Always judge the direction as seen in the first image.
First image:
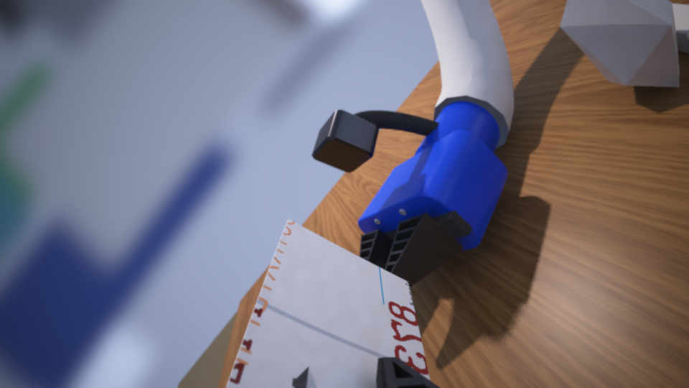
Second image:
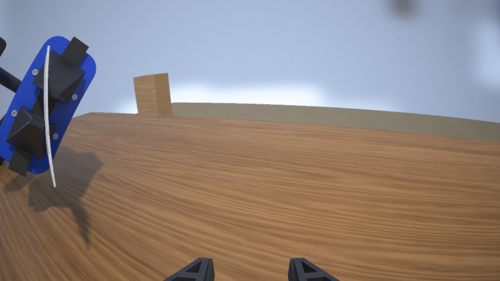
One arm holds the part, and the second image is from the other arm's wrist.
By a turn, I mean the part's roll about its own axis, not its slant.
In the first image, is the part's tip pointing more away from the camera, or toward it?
Away
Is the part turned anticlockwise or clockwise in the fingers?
Clockwise
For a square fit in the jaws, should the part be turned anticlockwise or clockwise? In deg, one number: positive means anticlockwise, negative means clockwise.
31
